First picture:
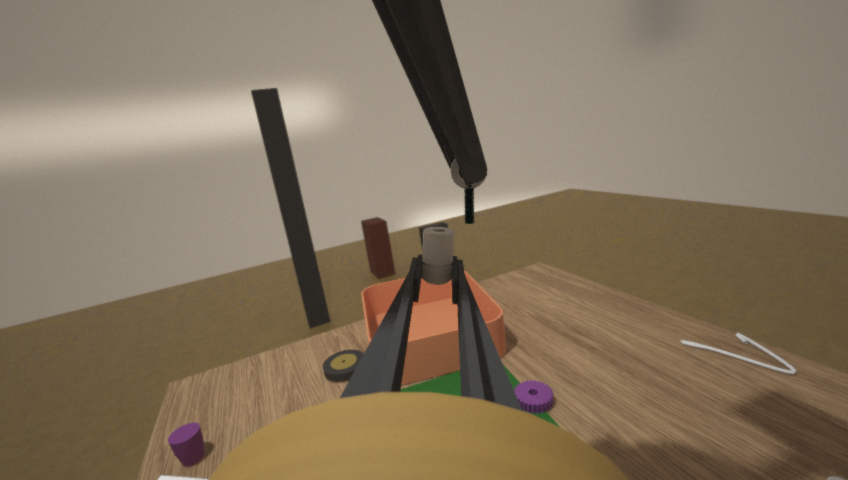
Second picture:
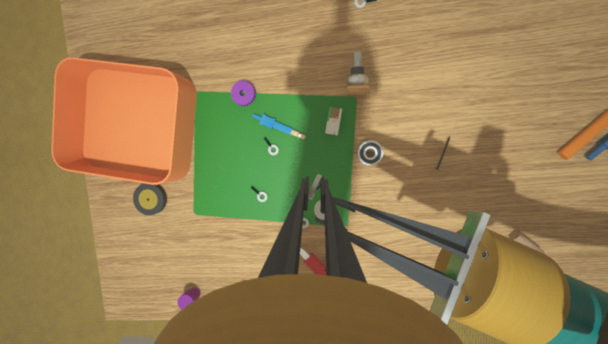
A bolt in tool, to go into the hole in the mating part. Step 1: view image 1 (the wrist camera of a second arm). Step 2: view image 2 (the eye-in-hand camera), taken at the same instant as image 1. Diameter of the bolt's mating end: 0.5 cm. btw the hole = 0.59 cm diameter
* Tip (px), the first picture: [469, 223]
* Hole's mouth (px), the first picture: [438, 230]
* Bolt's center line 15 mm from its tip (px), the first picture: [469, 191]
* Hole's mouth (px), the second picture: [323, 210]
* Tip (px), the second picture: [317, 185]
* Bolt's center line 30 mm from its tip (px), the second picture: [314, 187]
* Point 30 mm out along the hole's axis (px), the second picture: [324, 212]
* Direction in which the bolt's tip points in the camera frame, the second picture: [0.11, 0.02, 0.99]
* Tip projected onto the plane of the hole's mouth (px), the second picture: [317, 185]
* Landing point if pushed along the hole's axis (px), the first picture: [469, 225]
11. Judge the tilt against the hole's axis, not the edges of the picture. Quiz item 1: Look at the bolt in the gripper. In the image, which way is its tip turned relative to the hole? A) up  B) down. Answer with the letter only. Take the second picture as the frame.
A
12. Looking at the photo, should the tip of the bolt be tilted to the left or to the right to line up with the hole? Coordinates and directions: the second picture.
To the left.
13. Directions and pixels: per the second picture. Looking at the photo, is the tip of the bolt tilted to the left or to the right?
To the right.
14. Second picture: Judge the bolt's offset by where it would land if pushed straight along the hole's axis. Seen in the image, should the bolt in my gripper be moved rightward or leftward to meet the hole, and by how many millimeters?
Rightward, 4.8 mm
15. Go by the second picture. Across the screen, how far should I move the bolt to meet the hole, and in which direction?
4.8 mm to the right
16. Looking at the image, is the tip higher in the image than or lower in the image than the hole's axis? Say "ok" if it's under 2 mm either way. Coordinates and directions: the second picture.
Higher
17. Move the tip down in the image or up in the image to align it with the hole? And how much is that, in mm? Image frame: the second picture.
Down, 17.7 mm
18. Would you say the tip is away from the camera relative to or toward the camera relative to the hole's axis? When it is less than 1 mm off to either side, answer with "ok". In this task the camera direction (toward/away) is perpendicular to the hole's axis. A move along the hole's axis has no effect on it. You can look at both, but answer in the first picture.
Away
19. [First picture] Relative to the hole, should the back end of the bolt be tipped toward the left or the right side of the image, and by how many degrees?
Toward the right side, 4.8 degrees
